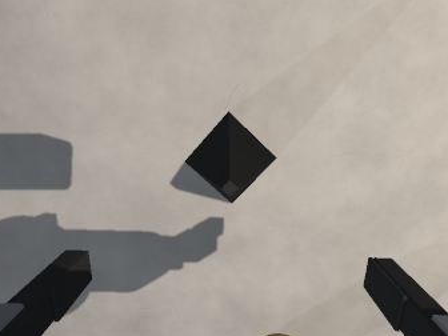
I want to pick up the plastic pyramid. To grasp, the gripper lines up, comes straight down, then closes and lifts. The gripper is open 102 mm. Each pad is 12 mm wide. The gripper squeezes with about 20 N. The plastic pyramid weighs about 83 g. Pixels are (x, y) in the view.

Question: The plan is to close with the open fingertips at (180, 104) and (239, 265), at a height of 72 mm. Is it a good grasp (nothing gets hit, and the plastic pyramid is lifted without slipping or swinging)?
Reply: No
